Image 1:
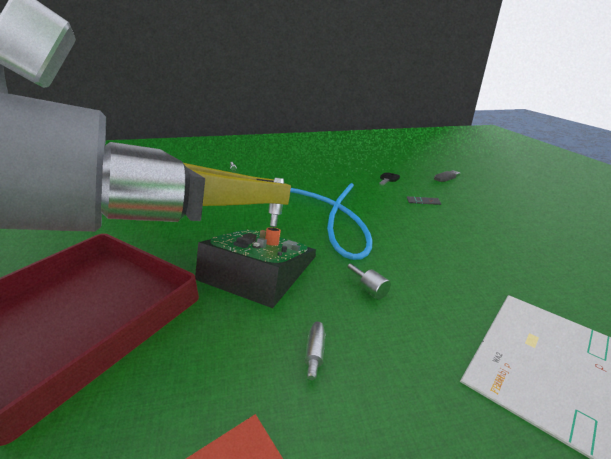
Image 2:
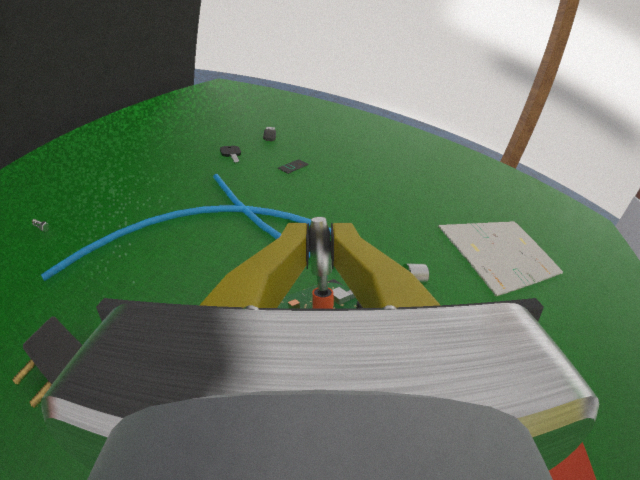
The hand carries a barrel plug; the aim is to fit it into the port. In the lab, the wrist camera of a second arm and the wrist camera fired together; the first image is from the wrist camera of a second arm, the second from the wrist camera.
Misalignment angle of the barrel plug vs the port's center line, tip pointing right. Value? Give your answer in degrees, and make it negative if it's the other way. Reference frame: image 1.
+1

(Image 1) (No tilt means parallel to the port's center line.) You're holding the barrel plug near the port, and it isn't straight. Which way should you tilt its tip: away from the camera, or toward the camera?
away

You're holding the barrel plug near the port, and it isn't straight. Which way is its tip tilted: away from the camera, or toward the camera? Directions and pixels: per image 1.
toward
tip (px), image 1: (273, 226)
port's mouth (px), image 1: (273, 229)
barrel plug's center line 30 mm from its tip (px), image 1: (277, 189)
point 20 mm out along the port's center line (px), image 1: (276, 205)
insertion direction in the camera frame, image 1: [-0.15, 0.96, 0.22]
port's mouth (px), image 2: (322, 292)
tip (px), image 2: (322, 289)
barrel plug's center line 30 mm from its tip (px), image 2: (319, 236)
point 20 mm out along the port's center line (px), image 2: (323, 259)
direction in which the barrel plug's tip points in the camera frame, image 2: [0.06, 0.92, 0.40]
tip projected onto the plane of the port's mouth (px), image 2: (322, 293)
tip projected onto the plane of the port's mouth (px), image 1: (272, 229)
